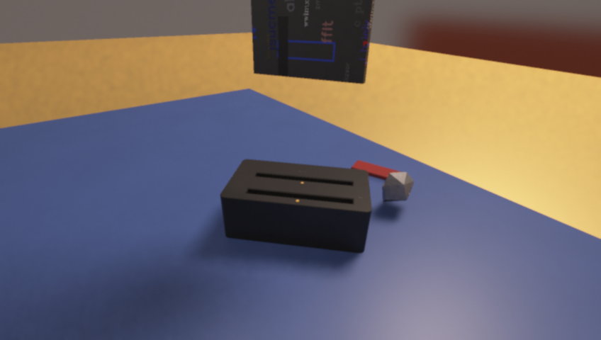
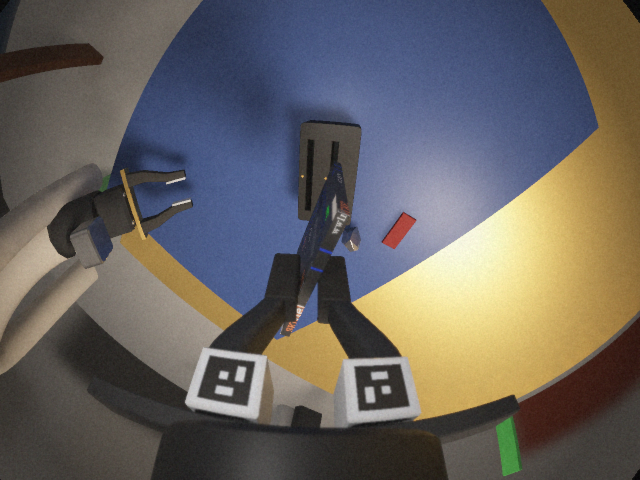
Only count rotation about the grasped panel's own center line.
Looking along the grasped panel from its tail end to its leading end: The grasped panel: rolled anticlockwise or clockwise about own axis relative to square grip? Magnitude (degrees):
17 degrees clockwise
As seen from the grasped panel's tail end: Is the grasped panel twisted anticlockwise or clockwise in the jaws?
clockwise
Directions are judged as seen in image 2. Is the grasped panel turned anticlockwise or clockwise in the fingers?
clockwise
